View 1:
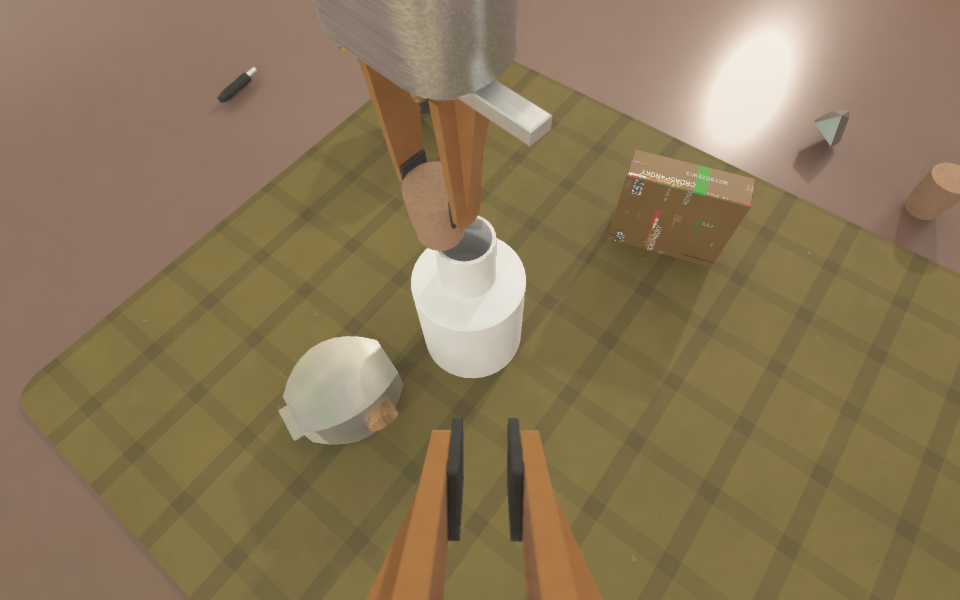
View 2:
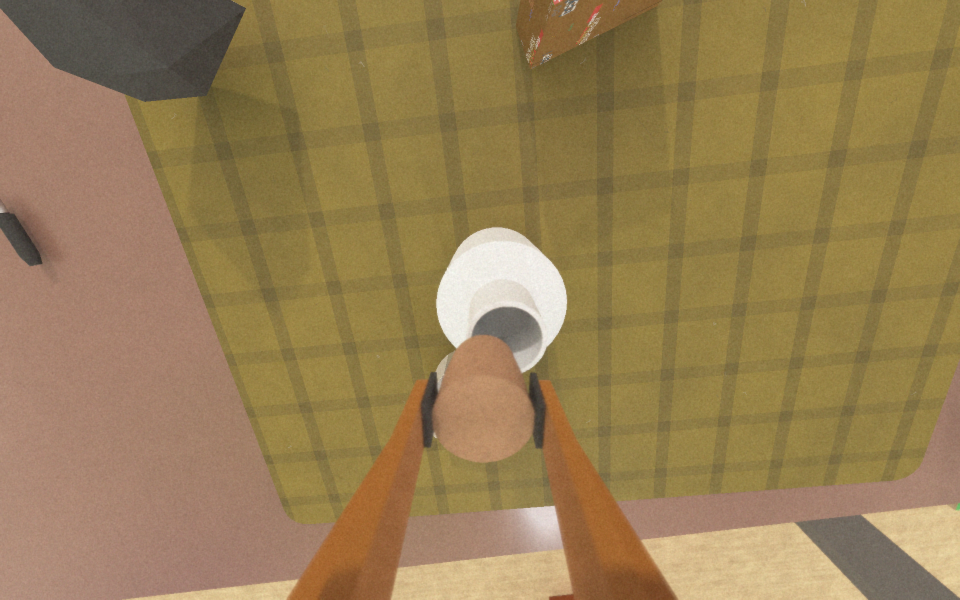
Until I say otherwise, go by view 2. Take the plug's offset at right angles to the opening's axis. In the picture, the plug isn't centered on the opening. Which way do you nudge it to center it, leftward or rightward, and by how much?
Rightward, 9.0 mm

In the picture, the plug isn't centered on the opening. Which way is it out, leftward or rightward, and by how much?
Leftward, 9.0 mm

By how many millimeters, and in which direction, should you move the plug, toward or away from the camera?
6.2 mm toward the camera

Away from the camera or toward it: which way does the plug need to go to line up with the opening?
toward

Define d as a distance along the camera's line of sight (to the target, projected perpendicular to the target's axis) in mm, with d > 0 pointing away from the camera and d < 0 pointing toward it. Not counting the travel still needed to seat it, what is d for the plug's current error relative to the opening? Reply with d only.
6.2
